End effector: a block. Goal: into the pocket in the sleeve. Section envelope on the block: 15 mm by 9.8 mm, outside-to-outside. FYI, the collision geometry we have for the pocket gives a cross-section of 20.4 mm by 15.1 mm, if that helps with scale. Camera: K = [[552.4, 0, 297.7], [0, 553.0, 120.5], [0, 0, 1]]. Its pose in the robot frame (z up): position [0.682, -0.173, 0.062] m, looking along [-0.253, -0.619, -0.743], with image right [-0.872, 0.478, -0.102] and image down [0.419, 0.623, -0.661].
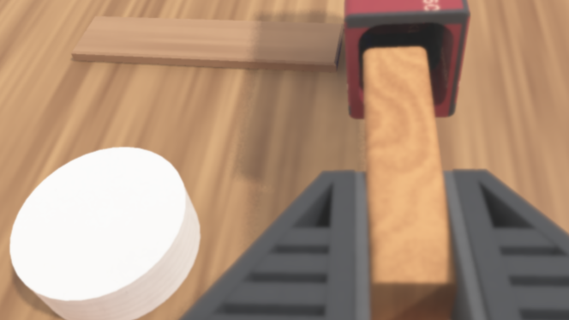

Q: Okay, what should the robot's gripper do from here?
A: It's lined up and straight, so guide it straight in.
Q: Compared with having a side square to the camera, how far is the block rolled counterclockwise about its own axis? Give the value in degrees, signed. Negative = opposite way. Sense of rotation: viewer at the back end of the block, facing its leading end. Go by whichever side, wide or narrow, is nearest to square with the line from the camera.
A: -4
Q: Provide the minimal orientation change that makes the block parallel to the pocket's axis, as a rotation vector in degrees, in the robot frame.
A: [0, 0, 0]
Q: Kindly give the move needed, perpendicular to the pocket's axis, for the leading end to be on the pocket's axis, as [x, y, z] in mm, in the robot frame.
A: [-1.5, 1.0, 0.2]
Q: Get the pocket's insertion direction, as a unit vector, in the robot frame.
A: [-0.54, -0.84, 0.00]
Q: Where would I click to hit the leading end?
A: (393, 82)
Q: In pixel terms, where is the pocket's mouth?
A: (403, 71)
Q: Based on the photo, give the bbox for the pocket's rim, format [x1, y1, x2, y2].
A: [357, 21, 456, 113]
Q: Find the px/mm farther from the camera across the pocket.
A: 4.3
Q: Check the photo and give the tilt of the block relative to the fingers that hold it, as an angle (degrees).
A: 17 degrees
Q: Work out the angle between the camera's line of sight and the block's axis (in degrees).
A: 45 degrees
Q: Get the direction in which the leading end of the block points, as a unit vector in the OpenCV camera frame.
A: [0.06, -0.75, 0.66]
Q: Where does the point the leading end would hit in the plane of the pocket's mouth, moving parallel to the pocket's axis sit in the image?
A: (392, 72)
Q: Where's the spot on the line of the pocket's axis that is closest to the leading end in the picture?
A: (404, 81)
